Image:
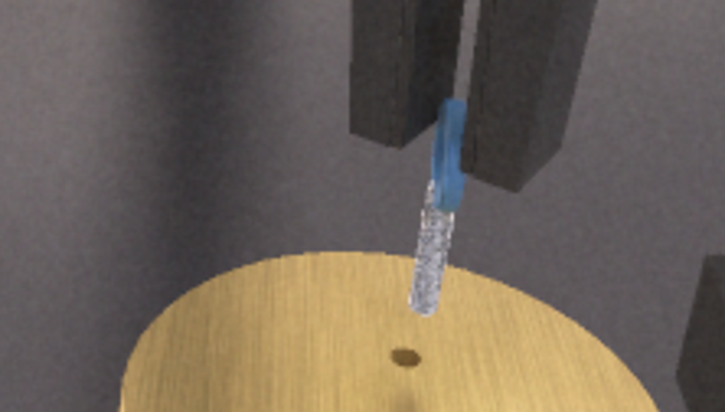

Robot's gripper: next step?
Swing the held bolt's tail end 5° further from the camera, pivoting on its tip. Shift the held bolt 1 mm to the left and 1 mm nearer to the camera. Then guide it straight in.
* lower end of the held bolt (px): (422, 306)
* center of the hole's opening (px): (405, 357)
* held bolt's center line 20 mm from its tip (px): (444, 181)
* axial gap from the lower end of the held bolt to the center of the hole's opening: 7 mm
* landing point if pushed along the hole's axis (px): (416, 354)
